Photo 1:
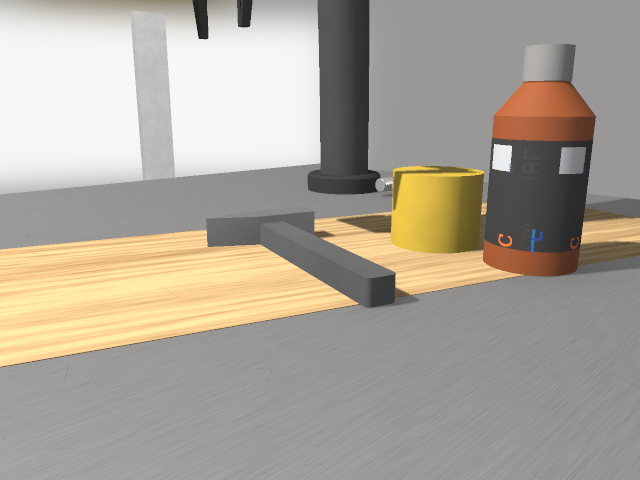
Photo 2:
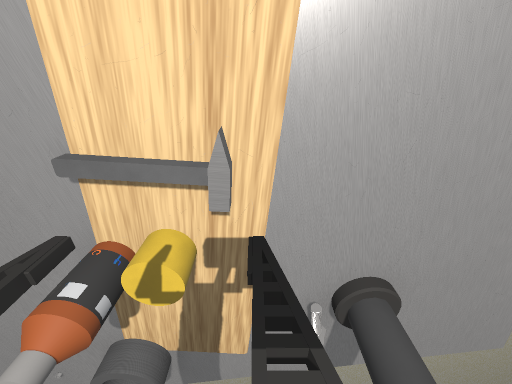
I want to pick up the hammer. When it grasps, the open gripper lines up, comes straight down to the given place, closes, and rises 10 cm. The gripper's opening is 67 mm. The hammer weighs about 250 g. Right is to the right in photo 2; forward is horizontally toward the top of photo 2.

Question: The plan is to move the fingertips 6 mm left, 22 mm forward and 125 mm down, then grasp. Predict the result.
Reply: The fingers miss it, and close on air.

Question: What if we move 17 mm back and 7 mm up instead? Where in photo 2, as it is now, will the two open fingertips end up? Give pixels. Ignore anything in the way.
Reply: (76, 287) and (248, 287)

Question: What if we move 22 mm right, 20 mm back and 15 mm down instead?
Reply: (156, 253) and (294, 253)
